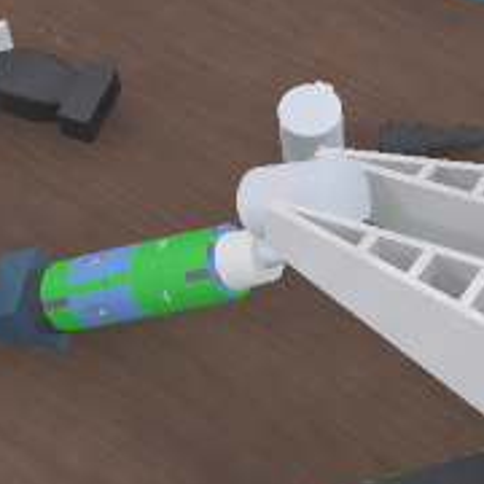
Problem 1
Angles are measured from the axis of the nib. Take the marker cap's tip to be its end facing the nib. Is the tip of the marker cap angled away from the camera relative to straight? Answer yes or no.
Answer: yes

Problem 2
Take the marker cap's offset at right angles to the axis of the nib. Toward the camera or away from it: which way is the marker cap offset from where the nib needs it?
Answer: Toward

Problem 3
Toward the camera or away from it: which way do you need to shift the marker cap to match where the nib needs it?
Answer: Away

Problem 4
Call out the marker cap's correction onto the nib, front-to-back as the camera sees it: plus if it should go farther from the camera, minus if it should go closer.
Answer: +10 mm

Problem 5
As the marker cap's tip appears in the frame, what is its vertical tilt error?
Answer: Tip tilted up

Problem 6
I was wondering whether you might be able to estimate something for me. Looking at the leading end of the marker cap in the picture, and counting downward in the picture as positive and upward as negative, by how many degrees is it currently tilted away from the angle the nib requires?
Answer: -4.4°

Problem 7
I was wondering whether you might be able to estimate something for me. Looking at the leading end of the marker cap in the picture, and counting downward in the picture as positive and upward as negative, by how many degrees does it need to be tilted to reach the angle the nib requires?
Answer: +4.4°

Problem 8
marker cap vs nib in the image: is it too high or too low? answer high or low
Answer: high

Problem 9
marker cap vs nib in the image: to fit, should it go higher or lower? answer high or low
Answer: low

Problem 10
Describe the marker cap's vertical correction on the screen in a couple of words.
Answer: Move it down
